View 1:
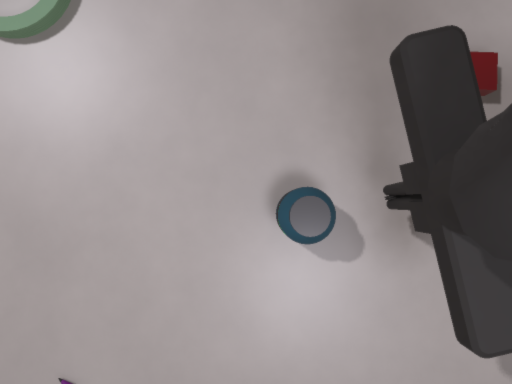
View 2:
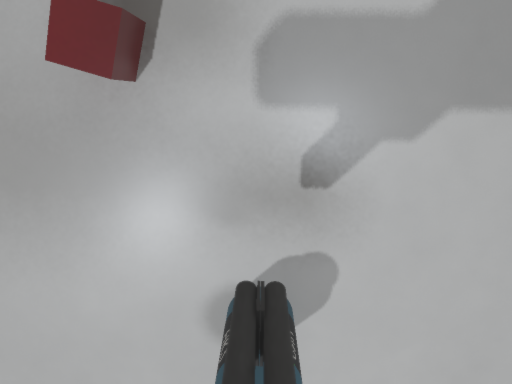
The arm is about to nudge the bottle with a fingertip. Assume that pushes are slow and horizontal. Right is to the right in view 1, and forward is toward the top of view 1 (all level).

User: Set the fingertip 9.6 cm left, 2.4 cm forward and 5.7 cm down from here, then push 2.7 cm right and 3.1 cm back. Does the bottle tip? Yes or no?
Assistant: No
